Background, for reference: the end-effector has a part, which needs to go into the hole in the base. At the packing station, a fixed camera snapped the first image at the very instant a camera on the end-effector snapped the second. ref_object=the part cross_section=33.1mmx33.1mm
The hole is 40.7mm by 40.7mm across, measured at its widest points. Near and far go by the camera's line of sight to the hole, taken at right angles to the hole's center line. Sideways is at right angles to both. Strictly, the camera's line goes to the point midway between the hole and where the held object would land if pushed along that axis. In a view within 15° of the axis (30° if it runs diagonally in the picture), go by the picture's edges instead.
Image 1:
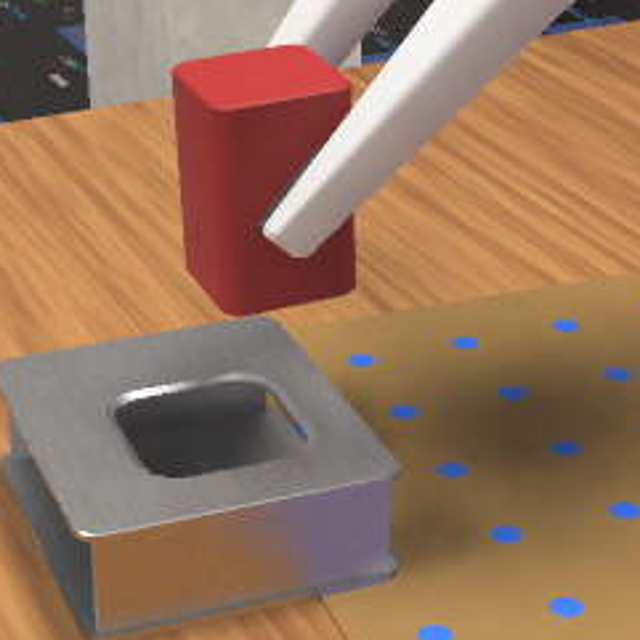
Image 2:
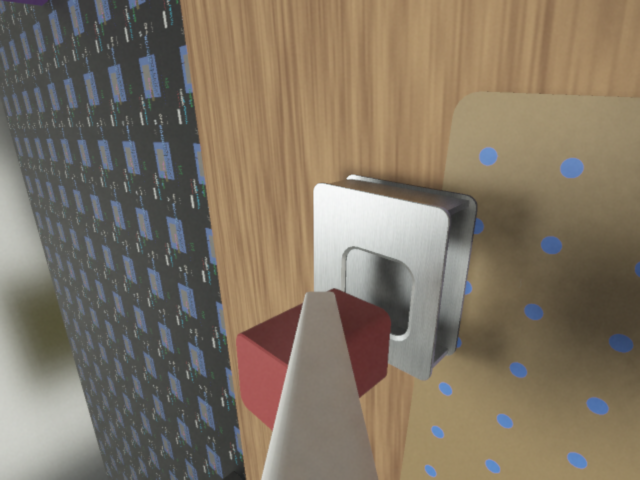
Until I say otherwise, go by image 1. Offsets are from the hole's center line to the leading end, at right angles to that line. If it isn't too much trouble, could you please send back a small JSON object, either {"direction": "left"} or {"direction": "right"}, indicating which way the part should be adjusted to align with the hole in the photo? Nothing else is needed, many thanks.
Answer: {"direction": "left"}
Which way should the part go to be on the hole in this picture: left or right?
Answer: left
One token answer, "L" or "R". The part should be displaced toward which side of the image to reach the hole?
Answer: L
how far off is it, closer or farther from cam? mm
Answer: farther, 6.3 mm
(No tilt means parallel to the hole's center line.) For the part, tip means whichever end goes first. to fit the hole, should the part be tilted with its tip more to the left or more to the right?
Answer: left
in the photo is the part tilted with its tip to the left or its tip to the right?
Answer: right
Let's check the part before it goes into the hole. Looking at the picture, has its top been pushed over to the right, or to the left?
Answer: Left
